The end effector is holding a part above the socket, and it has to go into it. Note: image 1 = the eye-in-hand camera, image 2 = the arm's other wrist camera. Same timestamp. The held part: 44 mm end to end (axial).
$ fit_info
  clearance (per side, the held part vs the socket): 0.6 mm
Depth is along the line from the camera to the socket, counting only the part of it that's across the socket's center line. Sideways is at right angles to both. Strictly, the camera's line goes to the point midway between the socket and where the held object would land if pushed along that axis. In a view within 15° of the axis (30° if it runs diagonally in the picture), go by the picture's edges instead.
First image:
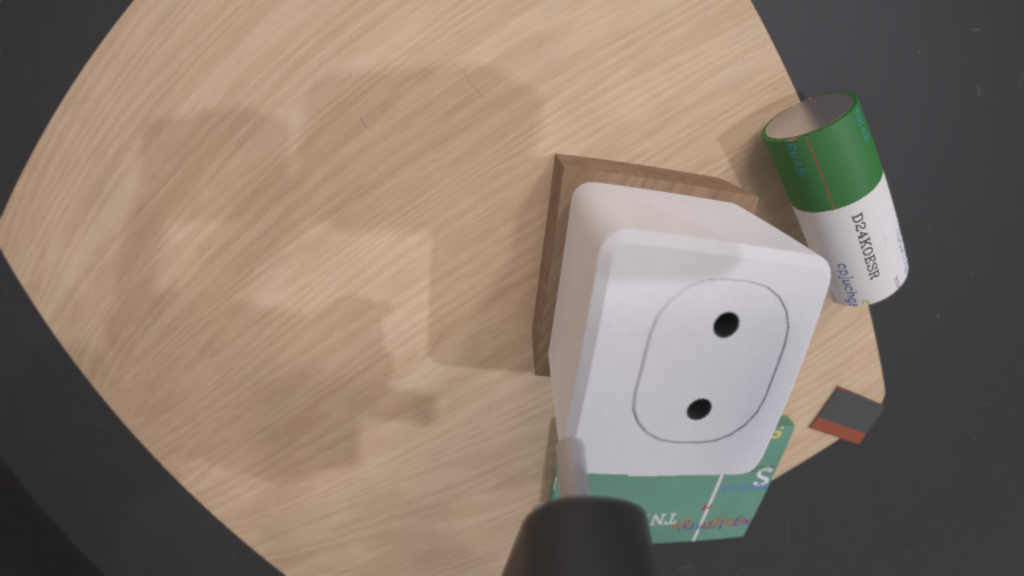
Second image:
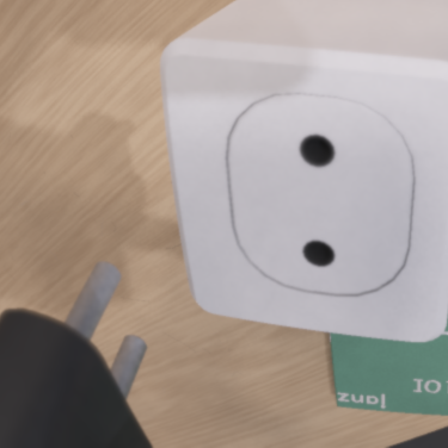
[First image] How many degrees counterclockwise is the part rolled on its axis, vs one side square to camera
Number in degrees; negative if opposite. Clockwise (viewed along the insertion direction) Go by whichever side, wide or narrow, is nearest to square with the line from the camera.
-15
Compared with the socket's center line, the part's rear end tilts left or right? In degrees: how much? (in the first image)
Left, 5 degrees
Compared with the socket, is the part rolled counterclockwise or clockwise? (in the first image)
Clockwise
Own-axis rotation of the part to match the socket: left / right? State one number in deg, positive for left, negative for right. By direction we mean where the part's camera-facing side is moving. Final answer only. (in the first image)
4
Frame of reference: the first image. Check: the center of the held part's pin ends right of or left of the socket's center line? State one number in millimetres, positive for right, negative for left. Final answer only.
-33.1
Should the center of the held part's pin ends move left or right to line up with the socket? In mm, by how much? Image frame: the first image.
Right, 33.1 mm
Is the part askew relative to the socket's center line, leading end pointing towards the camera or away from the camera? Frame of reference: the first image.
Towards
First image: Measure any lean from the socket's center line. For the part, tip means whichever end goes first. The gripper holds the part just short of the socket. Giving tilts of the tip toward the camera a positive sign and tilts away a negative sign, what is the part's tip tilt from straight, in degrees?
+10°
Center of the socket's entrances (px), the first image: (712, 369)
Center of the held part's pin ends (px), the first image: (555, 477)
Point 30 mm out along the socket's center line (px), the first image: (776, 474)
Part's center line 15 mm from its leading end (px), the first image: (559, 555)
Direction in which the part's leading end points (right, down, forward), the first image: [0.01, -0.54, 0.84]
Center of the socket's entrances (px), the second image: (317, 205)
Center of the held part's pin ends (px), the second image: (123, 307)
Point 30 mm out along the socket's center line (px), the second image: (264, 341)
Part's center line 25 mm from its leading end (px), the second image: (64, 441)
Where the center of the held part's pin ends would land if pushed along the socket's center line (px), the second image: (160, 252)
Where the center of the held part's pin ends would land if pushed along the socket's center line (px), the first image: (550, 423)
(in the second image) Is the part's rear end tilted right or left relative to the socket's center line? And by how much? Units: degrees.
Right, 6 degrees
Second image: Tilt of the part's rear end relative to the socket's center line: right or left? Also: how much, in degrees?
Right, 6 degrees
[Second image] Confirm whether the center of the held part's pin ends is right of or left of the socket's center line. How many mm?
Left, 18.7 mm
